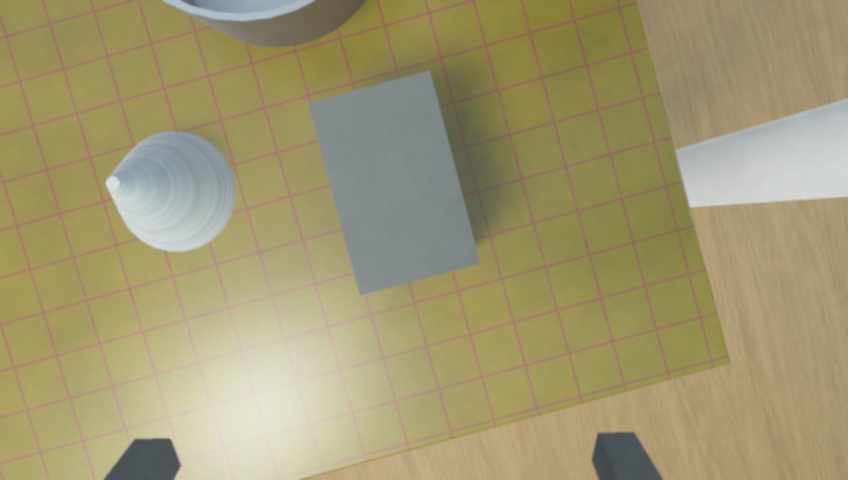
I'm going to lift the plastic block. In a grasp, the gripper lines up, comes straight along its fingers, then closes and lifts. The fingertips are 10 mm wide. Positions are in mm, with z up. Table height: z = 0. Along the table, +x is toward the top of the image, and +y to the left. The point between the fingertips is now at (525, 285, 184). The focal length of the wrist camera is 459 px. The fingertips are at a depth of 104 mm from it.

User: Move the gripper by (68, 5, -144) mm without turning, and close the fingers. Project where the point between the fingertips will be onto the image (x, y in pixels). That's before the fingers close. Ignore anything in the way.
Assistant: (399, 193)

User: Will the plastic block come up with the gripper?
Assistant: Yes
